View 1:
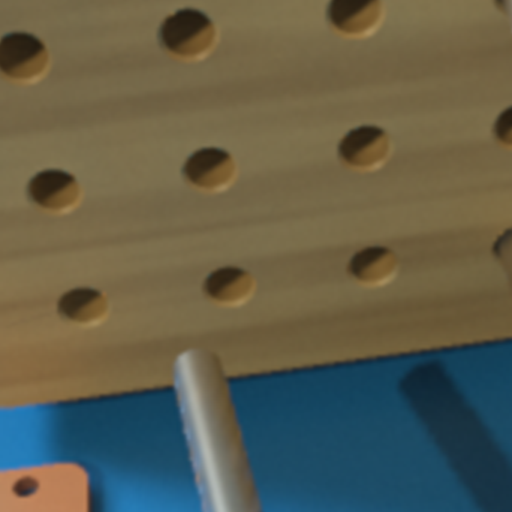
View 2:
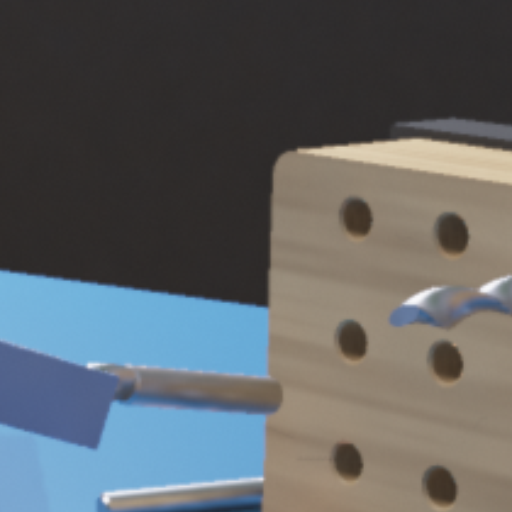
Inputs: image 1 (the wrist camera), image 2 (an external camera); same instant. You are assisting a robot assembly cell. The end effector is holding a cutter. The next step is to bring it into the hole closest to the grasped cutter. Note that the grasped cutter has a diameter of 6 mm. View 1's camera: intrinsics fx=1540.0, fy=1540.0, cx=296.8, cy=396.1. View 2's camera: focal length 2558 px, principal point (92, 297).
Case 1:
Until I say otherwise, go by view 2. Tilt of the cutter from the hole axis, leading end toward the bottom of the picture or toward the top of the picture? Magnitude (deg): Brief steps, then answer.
Leading end at (270, 396)
30 mm back along its center line: (144, 386)
If it were straight, that would be at (126, 422)
The difference has a component of 32.4 px toward the top of the picture
At about 6.78 px/mm, that's 32.4 / 6.78 = 4.8 mm
Its back end leans asin(4.8 / 30) = 9° that way, so its leading end points toward the bottom of the picture
Final answer: down, 9°

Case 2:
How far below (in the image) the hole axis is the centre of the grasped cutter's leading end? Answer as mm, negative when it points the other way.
0.2

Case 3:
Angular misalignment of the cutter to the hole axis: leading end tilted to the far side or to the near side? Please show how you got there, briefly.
Leading end at (270, 396)
30 mm back along its center line: (144, 386)
If it were straight, that would be at (126, 422)
The difference has a component of 20.1 px to the near side
At about 4.43 px/mm, that's 20.1 / 4.43 = 4.5 mm
Its back end leans asin(4.5 / 30) = 9° that way, so its leading end points to the far side
Final answer: far side

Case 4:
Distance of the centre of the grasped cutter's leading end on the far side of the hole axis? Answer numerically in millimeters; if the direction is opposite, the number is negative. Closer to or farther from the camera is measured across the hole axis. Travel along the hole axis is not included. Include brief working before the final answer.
View 2: leading end at (270, 396), hole at (445, 363)
View 1: leading end at (196, 367), hole at (210, 170)
Let g be the gap along the axis, d the offset away from view 2's camera, and s the offset downward in view 2
s ≈ 0.2 mm
In view 2 it looks 27.5 mm out along the axis: 0.67 g + 0.74 d = 27.5
In view 1 it looks -4.3 mm across the axis (right is positive): -0.94 d + 0.33 s = -4.3
Solving: g = 35.9 mm, d = 4.6 mm
Final answer: 4.6
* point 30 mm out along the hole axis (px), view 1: (227, 320)
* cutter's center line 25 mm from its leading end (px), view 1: (227, 491)
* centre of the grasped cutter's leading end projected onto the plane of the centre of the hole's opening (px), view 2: (424, 368)
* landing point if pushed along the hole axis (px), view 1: (179, 184)

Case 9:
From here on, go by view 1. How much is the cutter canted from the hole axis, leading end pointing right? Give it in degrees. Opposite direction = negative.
-5
